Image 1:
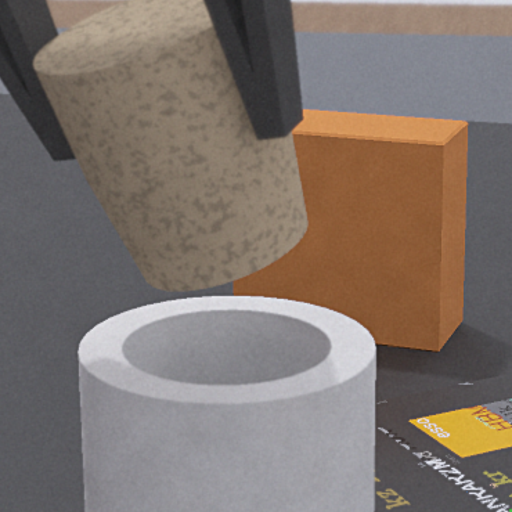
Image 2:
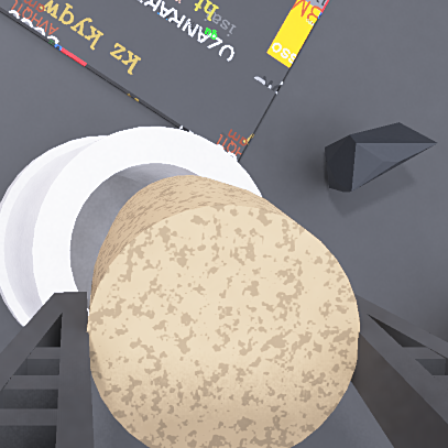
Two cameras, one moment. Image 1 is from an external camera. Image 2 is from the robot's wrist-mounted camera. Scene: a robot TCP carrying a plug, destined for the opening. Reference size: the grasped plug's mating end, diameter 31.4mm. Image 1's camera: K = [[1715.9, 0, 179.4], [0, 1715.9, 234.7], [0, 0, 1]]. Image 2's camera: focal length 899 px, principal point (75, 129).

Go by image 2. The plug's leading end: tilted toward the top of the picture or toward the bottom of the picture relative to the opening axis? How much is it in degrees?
16° up
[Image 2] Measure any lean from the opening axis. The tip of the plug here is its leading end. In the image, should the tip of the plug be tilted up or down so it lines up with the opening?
down
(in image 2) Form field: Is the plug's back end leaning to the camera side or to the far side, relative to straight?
The back end leans 11° to the camera side.
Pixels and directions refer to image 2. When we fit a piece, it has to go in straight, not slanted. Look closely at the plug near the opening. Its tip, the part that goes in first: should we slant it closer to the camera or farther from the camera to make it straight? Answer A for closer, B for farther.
A
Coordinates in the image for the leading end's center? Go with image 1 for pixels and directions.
(225, 246)
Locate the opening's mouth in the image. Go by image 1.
(226, 345)
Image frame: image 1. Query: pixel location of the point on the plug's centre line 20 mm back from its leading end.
(181, 128)
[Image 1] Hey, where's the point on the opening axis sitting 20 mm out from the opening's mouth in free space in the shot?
(224, 220)
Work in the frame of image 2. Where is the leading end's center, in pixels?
(186, 253)
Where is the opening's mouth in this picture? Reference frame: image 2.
(157, 252)
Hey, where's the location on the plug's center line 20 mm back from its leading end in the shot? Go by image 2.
(203, 294)
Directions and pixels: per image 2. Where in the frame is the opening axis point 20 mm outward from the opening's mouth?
(195, 255)
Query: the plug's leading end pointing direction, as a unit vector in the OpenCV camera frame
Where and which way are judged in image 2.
[0.00, -0.15, 0.99]
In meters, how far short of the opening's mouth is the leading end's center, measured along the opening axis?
0.0157 m
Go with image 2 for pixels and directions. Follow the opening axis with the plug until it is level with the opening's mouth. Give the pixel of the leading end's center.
(157, 251)
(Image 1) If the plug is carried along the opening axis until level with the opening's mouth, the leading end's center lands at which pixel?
(227, 344)
